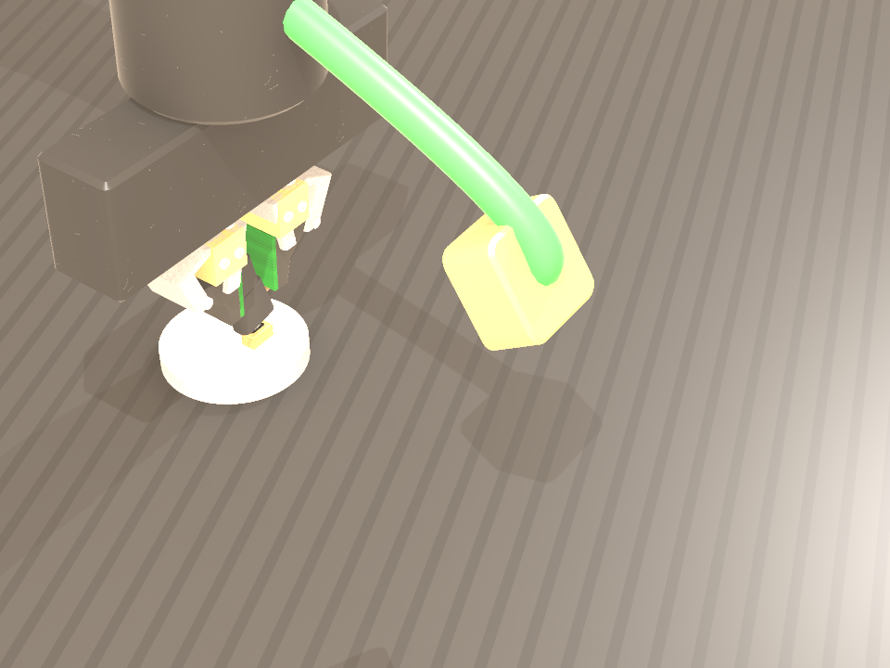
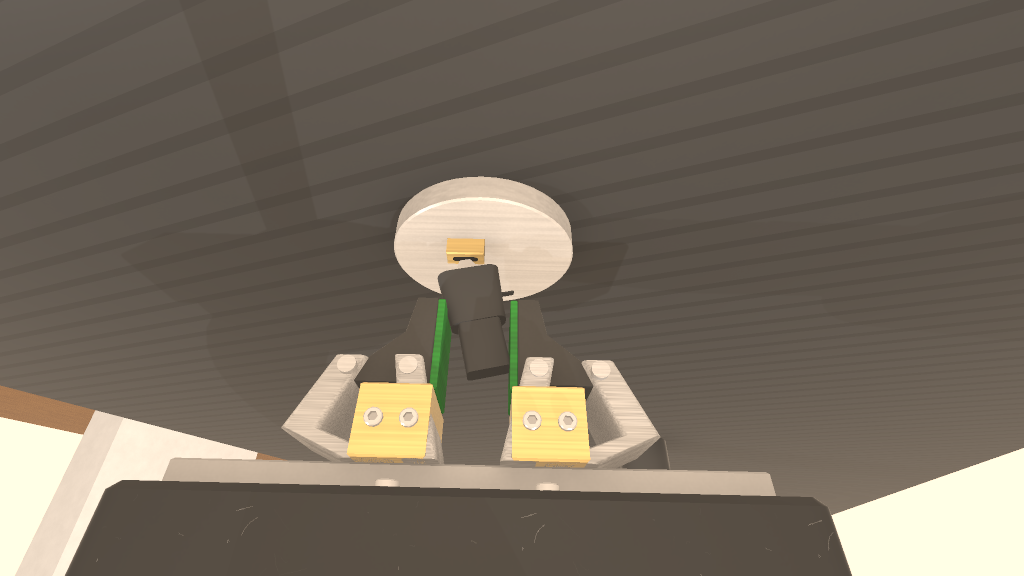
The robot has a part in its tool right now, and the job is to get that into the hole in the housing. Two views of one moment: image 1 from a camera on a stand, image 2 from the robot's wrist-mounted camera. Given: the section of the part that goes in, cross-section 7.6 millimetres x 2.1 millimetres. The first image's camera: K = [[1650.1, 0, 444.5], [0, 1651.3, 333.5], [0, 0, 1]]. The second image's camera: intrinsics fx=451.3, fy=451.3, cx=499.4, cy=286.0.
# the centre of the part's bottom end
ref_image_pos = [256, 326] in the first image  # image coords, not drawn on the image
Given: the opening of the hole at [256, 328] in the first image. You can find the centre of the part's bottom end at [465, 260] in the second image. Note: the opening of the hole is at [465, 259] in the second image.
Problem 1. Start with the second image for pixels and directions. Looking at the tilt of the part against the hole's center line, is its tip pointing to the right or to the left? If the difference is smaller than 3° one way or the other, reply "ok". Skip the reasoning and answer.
Left

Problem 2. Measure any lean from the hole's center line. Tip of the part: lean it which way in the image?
Right

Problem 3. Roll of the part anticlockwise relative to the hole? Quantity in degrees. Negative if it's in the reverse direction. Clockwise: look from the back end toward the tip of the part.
-2

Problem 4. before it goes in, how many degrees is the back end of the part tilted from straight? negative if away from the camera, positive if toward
+2°

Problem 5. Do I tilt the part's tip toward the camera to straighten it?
Yes.

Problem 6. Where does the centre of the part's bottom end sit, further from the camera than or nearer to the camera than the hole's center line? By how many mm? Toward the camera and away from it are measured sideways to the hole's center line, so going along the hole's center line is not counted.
0.0 mm

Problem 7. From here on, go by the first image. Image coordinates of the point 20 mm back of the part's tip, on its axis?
[245, 293]

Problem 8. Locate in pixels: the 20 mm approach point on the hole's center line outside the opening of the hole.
[252, 287]

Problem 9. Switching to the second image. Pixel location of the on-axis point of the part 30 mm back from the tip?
[483, 347]

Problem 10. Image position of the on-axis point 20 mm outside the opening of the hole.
[461, 316]

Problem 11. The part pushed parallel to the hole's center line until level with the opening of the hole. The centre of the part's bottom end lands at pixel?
[465, 259]

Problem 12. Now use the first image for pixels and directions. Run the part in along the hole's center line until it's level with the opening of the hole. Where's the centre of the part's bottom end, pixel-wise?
[257, 327]
